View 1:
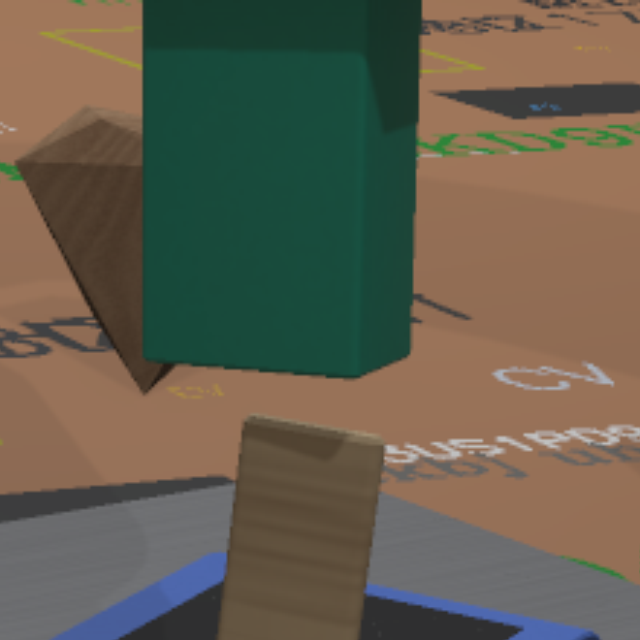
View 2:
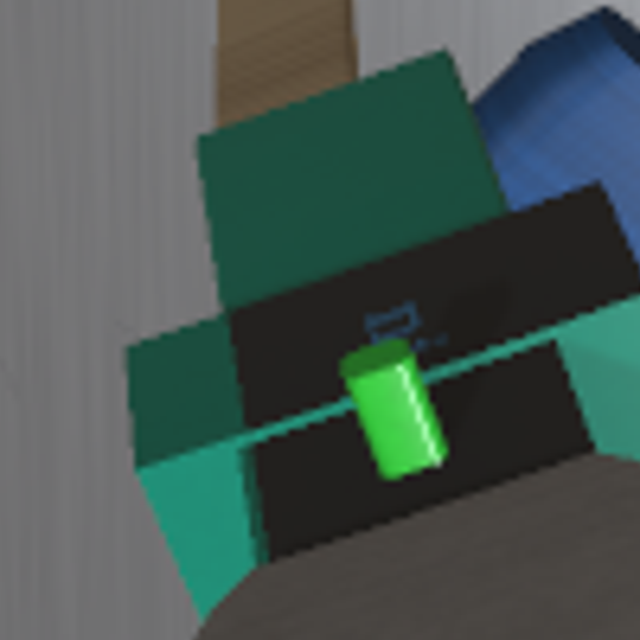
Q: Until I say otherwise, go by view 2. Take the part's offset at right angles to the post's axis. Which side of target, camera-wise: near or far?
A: Near.

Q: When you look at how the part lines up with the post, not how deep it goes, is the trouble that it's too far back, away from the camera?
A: No

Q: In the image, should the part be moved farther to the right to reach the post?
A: No

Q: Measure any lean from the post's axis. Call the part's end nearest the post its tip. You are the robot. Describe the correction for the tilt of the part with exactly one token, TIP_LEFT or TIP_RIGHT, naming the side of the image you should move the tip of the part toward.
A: TIP_RIGHT

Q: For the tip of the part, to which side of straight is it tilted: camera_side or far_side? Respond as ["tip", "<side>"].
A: ["tip", "far_side"]

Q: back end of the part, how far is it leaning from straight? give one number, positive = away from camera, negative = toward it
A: -3°

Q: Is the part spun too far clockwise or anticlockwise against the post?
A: clockwise
